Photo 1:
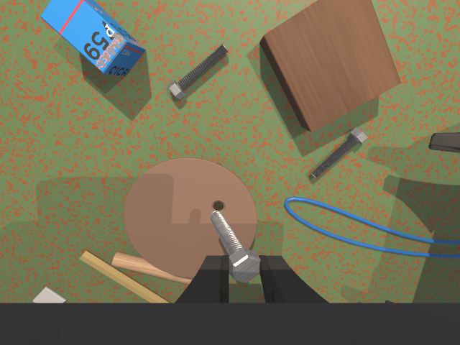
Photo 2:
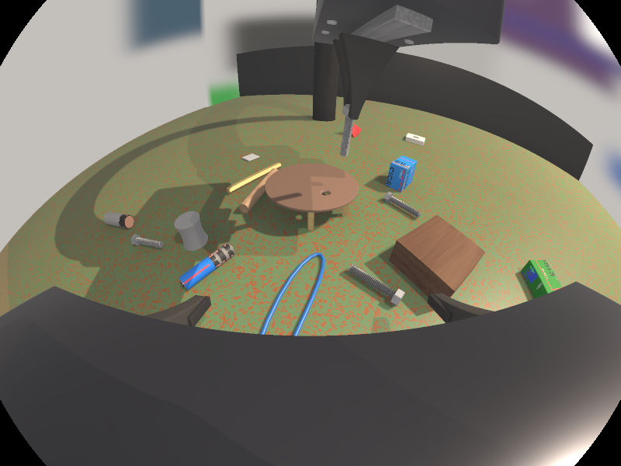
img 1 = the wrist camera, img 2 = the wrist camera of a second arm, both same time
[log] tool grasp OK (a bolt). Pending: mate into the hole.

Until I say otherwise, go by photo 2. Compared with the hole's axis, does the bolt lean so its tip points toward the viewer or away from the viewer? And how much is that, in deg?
Away, 17.3 deg

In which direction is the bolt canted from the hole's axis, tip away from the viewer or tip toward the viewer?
Away

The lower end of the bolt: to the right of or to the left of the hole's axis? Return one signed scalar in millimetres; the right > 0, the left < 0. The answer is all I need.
11.8

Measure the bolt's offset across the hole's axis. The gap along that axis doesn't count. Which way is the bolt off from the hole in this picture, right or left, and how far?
Right, 11.8 mm
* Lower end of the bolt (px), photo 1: (216, 216)
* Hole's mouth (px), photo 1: (218, 207)
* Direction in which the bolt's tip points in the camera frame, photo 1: [-0.30, -0.29, 0.91]
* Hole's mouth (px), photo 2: (325, 192)
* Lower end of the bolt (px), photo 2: (343, 154)
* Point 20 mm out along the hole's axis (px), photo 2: (326, 170)
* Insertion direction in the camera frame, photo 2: [-0.01, 0.74, 0.67]
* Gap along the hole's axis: 33.8 mm
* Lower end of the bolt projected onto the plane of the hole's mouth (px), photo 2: (340, 193)
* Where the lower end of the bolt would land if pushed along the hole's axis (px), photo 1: (219, 188)
